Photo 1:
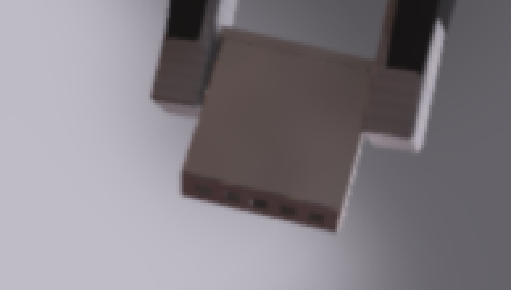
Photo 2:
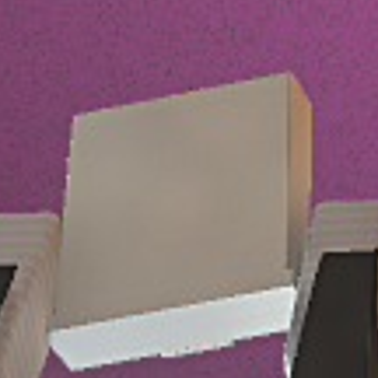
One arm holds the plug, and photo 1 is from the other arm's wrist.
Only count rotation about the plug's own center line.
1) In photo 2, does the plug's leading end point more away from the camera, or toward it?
away
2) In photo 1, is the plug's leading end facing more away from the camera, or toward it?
toward
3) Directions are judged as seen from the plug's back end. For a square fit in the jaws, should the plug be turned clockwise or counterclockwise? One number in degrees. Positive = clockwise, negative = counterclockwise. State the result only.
11.5
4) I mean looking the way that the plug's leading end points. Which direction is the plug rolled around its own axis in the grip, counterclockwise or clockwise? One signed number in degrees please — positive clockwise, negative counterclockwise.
-11.5
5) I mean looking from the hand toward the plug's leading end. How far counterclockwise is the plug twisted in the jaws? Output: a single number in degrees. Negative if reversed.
11.5
